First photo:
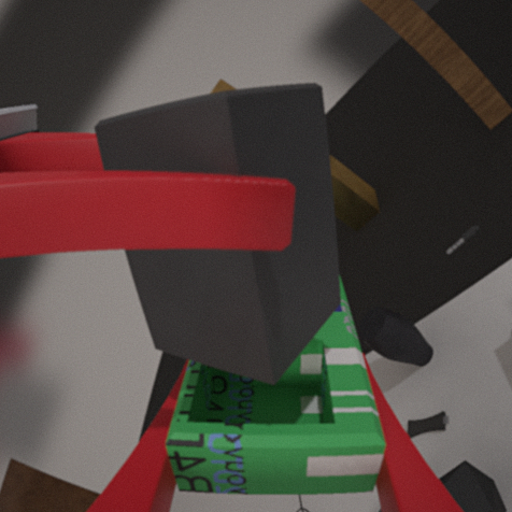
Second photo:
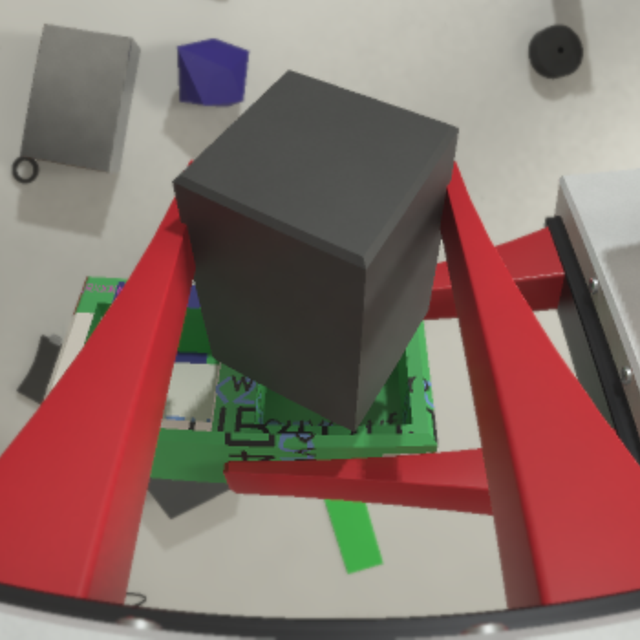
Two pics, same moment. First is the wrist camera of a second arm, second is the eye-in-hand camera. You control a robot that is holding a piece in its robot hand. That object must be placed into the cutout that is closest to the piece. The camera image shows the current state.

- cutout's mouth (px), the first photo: (262, 376)
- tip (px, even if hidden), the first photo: (250, 329)
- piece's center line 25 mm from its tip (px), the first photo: (235, 247)
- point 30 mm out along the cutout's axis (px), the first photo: (260, 287)
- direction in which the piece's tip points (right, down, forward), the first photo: [0.12, 0.87, 0.48]
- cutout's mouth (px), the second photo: (333, 364)
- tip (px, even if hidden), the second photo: (323, 338)
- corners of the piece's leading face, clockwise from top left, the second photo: (298, 260), (421, 314), (352, 428), (220, 359)
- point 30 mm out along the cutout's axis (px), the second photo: (334, 289)
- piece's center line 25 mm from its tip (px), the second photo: (322, 278)
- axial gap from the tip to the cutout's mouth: 15.2 mm
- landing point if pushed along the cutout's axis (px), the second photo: (323, 374)
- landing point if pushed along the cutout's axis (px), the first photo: (252, 371)
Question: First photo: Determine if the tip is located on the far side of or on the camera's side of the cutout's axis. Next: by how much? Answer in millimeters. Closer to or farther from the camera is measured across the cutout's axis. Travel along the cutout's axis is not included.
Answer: 2.9 mm to the far side
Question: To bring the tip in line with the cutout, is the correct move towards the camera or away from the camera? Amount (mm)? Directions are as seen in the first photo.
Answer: 2.9 mm towards
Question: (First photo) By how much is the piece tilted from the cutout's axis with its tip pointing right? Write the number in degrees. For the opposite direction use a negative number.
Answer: 7
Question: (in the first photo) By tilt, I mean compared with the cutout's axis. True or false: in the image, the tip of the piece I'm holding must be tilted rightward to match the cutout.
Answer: False
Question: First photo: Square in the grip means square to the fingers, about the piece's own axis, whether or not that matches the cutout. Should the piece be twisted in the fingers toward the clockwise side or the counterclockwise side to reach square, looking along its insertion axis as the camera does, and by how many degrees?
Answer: the counterclockwise side, 30 degrees
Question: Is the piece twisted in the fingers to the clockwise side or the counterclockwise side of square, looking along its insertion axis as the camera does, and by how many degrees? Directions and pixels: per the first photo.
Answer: the clockwise side, 30 degrees
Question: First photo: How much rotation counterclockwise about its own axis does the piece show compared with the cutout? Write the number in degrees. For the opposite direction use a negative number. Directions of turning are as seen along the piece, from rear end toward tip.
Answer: -30
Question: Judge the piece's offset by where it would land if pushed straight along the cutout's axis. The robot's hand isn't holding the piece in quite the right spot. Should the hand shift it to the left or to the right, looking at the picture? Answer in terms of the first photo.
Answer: It should shift it to the right.
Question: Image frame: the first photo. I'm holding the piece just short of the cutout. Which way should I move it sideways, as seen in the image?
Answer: Right.
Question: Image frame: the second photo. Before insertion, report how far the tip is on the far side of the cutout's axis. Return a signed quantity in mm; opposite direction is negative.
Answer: -3.2
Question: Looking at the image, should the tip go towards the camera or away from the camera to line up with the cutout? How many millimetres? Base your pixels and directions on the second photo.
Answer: 3.2 mm away
